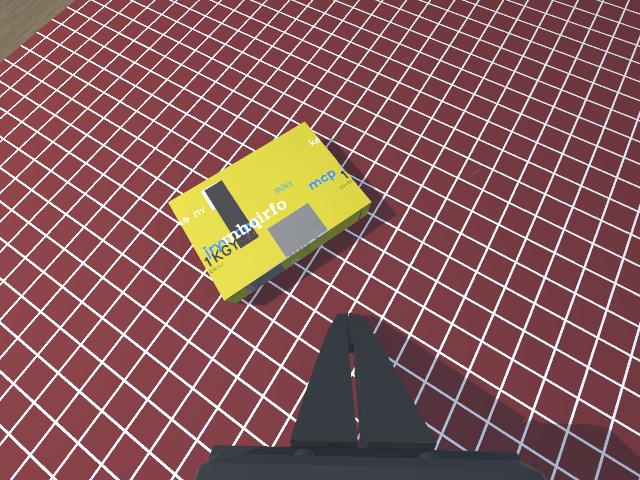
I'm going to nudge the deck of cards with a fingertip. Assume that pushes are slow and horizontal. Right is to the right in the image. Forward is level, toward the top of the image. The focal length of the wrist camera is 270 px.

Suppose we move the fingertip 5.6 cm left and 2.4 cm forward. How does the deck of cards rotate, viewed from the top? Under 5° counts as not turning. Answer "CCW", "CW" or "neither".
CW

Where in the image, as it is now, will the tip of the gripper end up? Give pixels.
(244, 271)

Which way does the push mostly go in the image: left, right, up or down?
left
